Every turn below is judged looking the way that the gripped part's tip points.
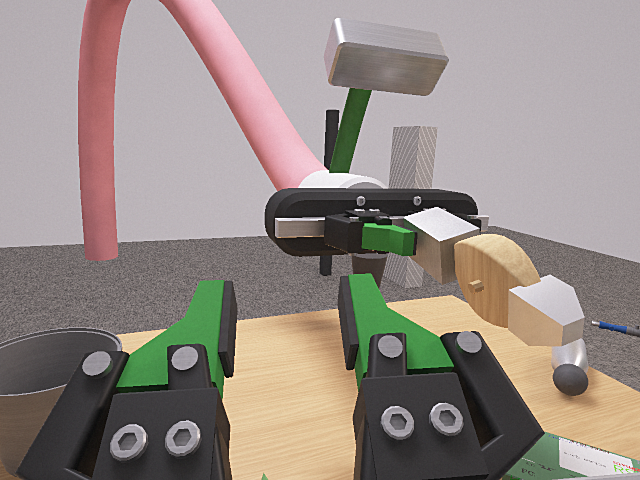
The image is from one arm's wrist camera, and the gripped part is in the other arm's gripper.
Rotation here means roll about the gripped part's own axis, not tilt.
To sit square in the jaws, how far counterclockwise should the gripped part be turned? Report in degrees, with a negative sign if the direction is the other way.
16
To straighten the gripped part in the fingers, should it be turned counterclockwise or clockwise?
counterclockwise
